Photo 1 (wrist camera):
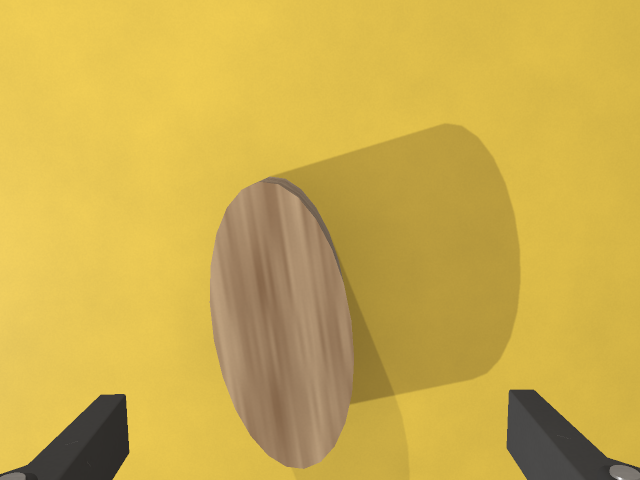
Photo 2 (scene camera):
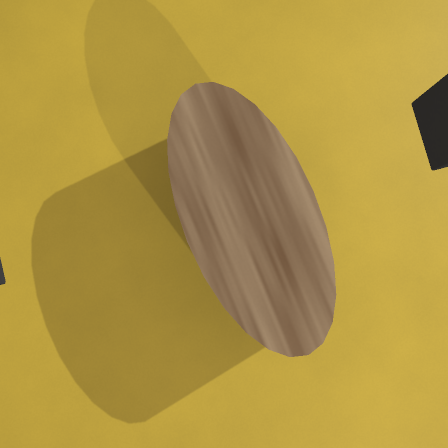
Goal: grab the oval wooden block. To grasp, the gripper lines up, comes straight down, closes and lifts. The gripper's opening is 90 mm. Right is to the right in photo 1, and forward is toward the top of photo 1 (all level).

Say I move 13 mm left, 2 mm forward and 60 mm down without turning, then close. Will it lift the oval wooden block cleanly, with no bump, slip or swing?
No.

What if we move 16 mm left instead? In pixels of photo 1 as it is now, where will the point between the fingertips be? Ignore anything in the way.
(248, 422)

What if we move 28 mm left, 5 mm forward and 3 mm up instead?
(198, 405)
